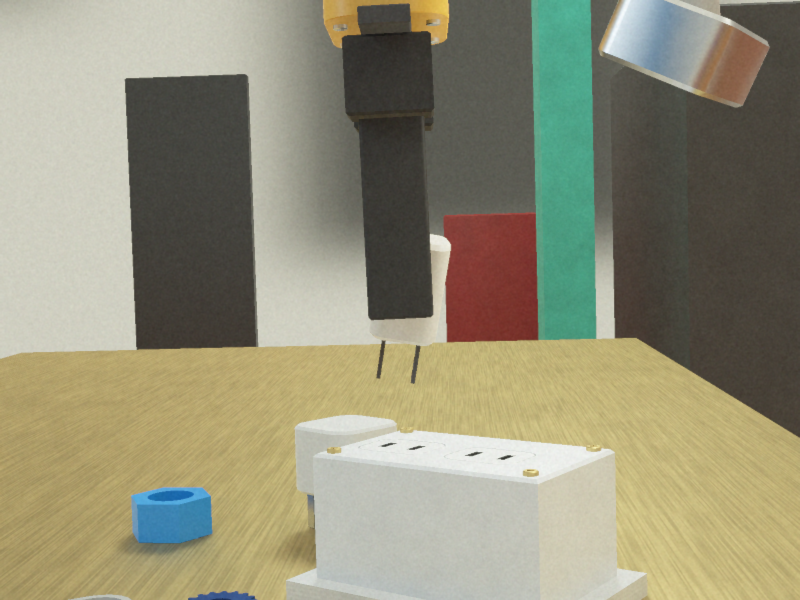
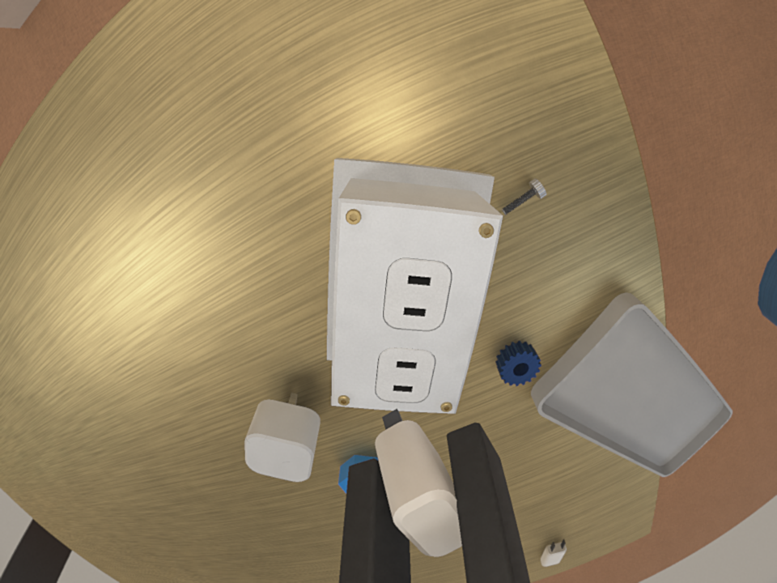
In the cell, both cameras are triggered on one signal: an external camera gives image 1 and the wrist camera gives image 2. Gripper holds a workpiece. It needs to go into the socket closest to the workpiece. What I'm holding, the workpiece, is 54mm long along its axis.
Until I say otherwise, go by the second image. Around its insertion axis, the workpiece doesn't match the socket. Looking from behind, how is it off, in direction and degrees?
Counter-clockwise by 34°
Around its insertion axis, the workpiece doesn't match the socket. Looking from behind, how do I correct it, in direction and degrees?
Clockwise by 34°
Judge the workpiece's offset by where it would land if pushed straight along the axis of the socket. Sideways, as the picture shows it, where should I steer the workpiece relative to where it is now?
Further right
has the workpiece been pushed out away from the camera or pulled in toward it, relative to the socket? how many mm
pushed out away from the camera, 3.4 mm
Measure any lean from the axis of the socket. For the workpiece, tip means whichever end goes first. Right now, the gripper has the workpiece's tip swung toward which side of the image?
Left
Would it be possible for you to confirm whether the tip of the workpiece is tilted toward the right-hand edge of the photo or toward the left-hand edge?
It is tilted toward the left-hand edge.
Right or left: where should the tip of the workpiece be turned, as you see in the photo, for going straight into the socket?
right
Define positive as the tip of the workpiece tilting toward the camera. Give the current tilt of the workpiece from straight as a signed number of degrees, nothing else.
-16
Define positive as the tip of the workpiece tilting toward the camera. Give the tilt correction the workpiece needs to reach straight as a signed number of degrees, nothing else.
16
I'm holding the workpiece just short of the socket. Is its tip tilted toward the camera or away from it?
Away from the camera.
